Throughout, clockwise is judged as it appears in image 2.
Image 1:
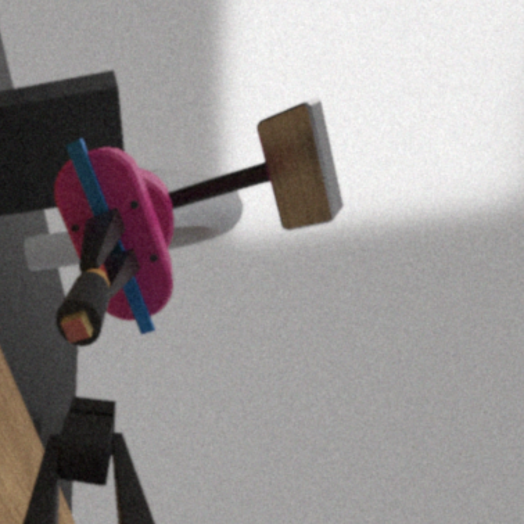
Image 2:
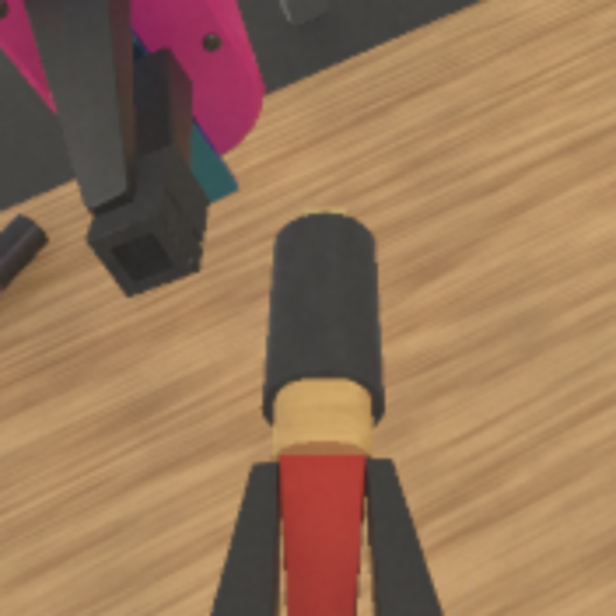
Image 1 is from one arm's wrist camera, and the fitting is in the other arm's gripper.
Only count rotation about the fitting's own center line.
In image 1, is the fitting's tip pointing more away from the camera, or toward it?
toward
